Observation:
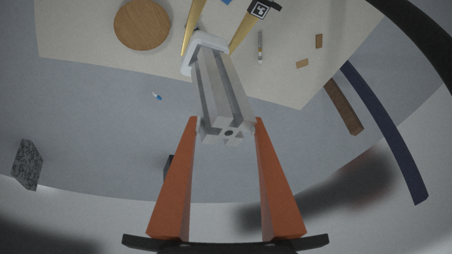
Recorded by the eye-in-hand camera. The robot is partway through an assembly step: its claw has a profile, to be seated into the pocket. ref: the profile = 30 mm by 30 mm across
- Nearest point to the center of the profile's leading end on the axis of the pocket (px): (206, 67)
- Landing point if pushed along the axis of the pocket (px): (208, 54)
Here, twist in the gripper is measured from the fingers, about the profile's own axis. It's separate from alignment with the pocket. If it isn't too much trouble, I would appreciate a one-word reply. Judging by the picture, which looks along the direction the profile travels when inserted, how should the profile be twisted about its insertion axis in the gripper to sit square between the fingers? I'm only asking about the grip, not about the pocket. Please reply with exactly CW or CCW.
CCW
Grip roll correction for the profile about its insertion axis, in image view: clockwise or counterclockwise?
counterclockwise
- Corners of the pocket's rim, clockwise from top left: (197, 43), (224, 51), (212, 72), (187, 65)
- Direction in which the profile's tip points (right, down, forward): [-0.21, -0.77, 0.60]
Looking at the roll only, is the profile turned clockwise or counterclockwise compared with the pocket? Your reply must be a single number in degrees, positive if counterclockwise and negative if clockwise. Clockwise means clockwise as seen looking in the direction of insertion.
0
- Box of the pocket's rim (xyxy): [187, 43, 224, 72]
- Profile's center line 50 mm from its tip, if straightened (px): (214, 97)
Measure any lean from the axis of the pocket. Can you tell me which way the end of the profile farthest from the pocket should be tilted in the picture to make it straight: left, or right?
Left
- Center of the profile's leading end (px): (209, 62)
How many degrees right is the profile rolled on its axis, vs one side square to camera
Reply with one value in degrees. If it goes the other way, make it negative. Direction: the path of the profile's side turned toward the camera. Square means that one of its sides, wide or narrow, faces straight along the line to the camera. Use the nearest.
36
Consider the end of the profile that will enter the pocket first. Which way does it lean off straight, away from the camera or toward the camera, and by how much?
Away from the camera, 2°
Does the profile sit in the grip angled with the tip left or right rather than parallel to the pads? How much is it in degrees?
Left, 12°
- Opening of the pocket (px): (205, 58)
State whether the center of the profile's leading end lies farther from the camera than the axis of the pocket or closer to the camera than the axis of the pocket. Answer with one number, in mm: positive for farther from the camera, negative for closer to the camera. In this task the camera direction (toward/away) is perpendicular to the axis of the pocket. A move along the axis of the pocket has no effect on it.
-5.5
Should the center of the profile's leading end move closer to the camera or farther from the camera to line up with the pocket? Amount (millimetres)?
Farther, 5.5 mm
